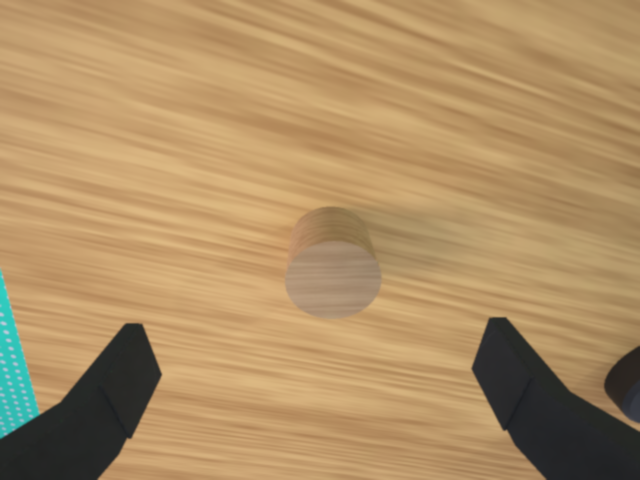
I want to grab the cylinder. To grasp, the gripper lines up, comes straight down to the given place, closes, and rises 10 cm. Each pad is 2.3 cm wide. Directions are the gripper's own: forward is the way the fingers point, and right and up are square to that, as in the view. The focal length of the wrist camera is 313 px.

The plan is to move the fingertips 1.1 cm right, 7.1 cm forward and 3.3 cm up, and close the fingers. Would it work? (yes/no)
no

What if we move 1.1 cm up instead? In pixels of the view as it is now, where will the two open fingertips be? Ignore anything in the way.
[142, 325] and [489, 319]

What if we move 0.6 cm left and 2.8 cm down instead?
[158, 404] and [444, 398]

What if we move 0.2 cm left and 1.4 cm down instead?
[159, 379] and [464, 373]

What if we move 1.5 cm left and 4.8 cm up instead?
[37, 214] and [466, 209]
